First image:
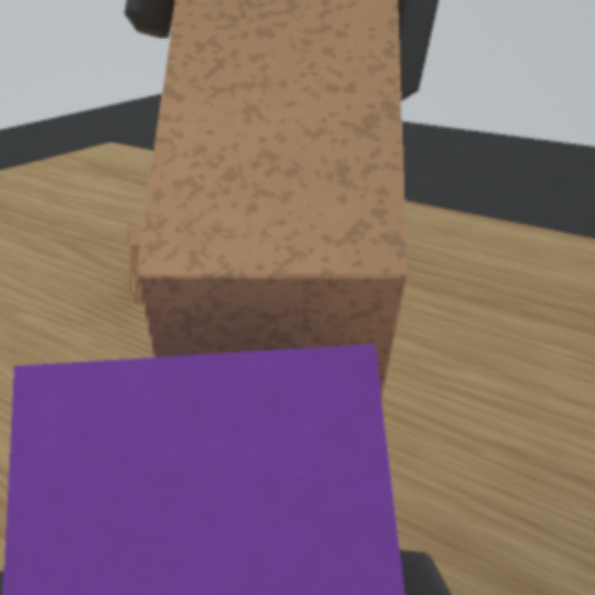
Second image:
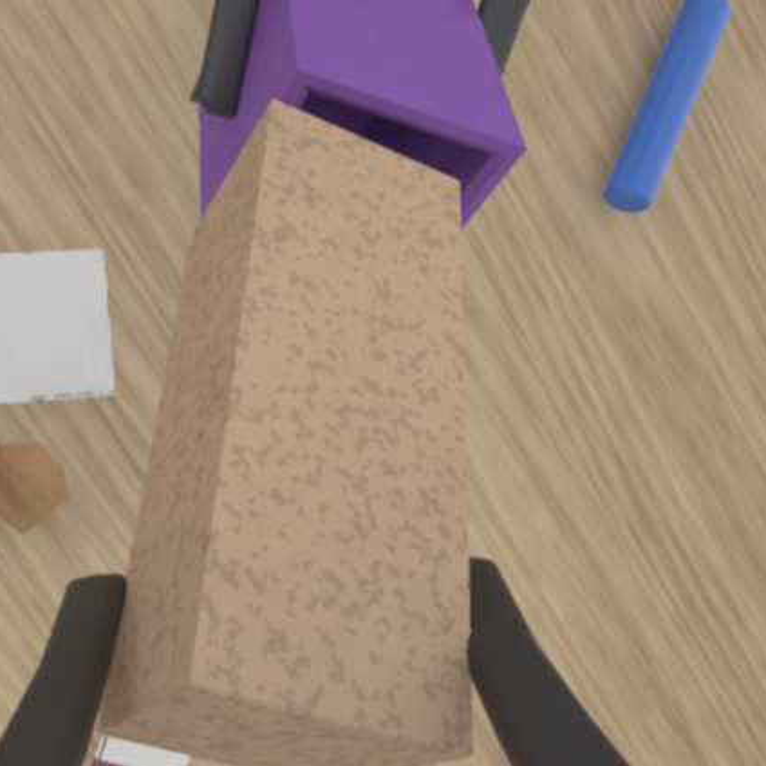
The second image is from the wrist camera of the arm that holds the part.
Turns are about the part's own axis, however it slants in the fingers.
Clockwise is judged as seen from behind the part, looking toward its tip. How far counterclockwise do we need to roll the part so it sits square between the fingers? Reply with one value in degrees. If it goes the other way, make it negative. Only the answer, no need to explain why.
28
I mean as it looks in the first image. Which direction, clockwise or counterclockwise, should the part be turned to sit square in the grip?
clockwise
